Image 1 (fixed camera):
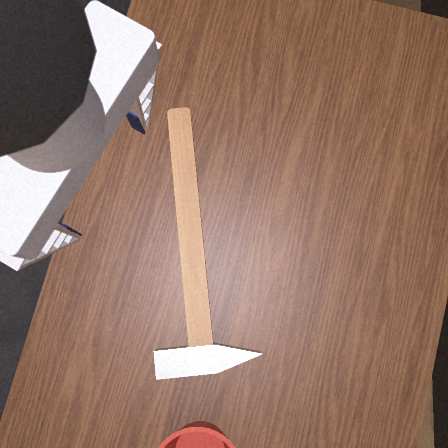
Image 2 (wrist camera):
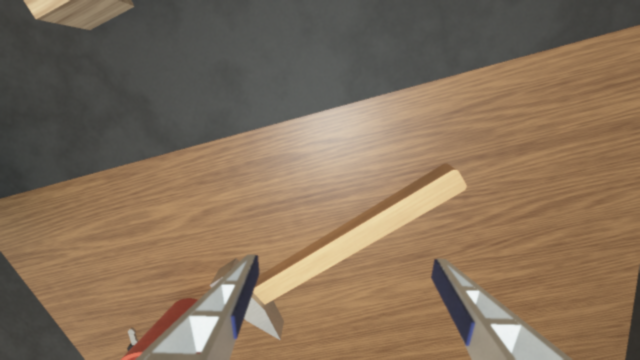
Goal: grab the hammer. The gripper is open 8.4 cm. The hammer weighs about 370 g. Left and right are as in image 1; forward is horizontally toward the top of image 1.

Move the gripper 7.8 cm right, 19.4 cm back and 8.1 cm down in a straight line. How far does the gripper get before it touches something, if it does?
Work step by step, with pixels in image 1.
Path of the gripper's tip: [107, 180] to [217, 436]
Height above the table: 11.9 cm to 3.7 cm
After 16.6 cm, a finger hits the cup at [163, 442].
Answer: About 16.6 cm
